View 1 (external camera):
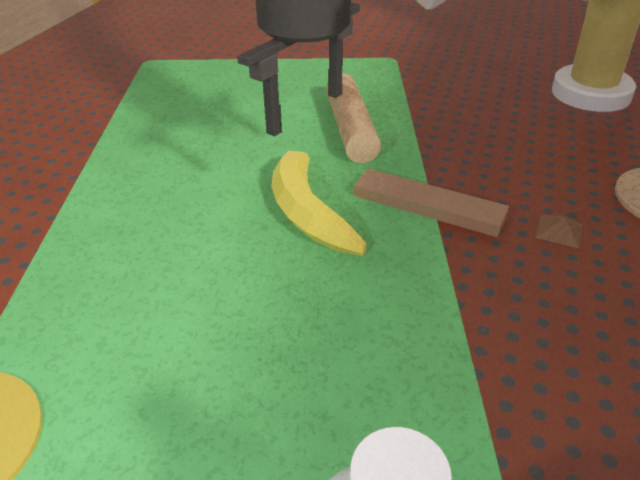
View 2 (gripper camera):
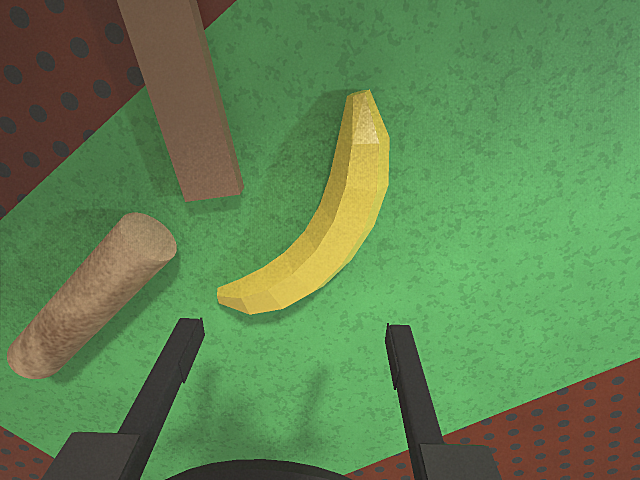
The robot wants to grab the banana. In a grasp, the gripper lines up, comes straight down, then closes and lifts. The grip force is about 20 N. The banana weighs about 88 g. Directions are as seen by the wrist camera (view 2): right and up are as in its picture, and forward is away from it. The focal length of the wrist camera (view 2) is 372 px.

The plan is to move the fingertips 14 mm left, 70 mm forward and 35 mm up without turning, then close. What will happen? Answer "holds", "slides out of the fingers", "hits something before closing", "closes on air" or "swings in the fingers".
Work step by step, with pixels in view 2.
Open fingertips: [217, 238] and [341, 241]
Their height above the table: 16 mm
Way in: a finger hits the banana at [341, 260].
Answer: hits something before closing

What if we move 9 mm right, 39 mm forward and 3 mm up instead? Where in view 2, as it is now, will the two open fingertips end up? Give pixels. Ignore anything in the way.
[246, 301] and [390, 306]

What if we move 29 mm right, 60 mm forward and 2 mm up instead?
[290, 297] and [419, 301]

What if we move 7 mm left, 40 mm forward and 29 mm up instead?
[215, 251] and [358, 255]

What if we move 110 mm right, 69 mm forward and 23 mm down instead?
[430, 337] and [555, 341]

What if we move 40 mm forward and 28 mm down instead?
[228, 363] and [371, 367]

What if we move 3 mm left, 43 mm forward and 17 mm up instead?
[224, 273] and [365, 277]
